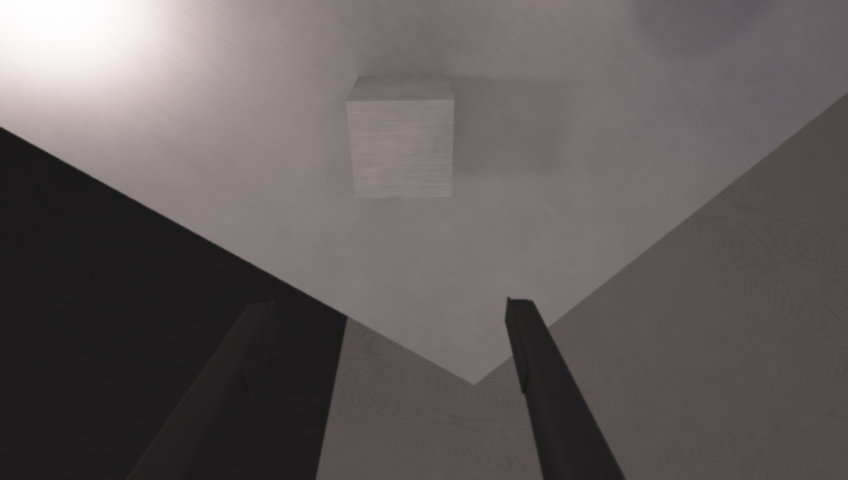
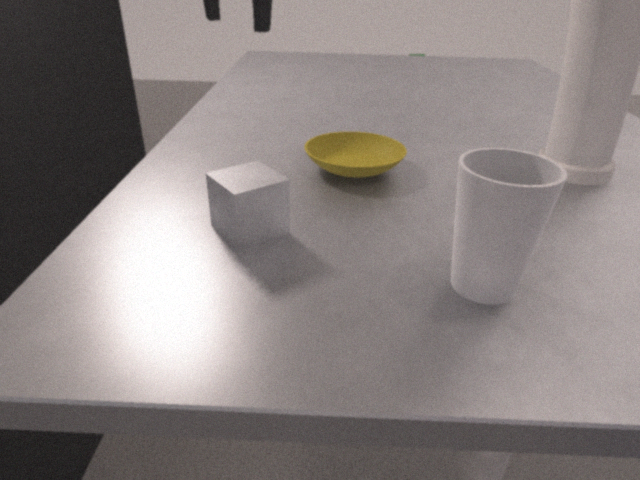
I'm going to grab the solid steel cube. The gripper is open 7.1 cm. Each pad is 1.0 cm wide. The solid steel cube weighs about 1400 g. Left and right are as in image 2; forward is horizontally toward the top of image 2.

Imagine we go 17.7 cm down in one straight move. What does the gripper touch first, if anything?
Nothing
